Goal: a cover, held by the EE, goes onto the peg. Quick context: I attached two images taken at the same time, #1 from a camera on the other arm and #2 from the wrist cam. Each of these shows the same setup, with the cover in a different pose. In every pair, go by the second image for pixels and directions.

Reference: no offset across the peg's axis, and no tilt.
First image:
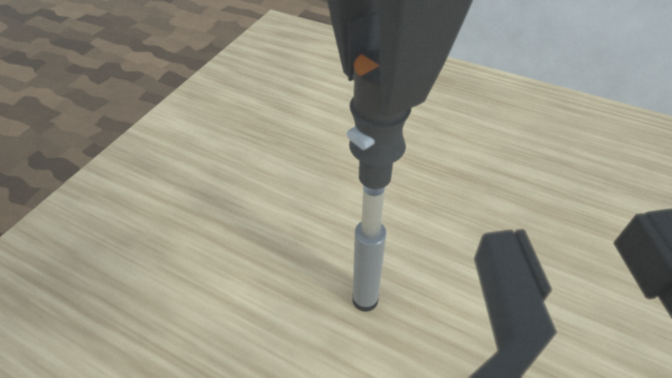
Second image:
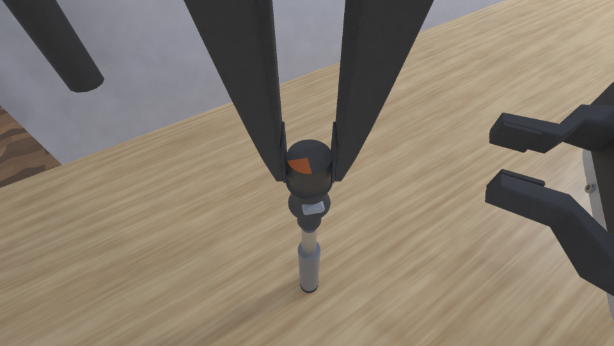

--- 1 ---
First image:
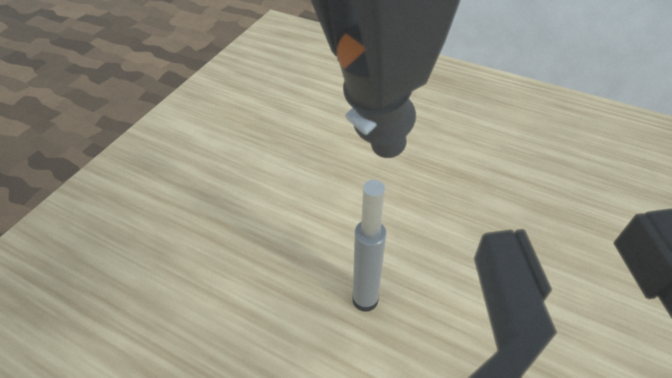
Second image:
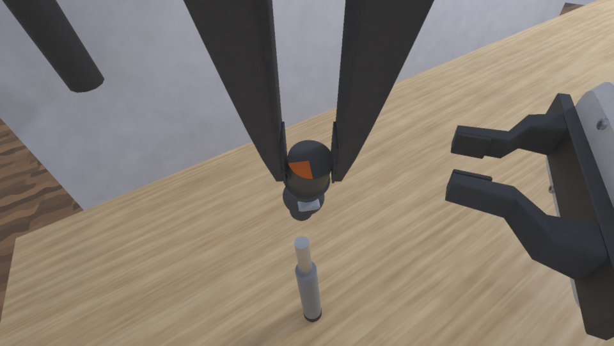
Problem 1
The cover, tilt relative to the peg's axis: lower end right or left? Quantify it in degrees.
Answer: 7 degrees left

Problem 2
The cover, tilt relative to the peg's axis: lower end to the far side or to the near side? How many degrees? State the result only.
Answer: 19 degrees to the far side

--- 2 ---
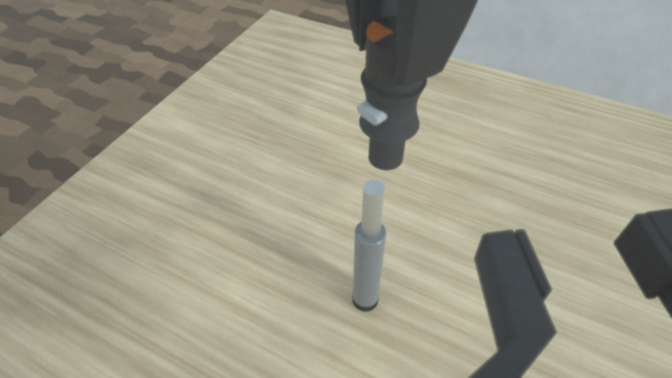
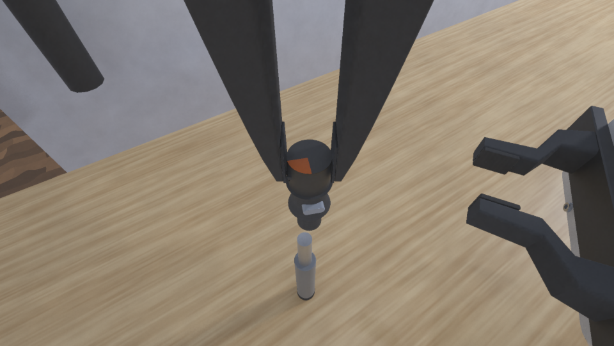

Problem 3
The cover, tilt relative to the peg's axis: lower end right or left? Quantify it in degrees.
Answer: 0 degrees

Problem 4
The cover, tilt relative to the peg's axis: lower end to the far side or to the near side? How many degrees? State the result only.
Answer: 0 degrees
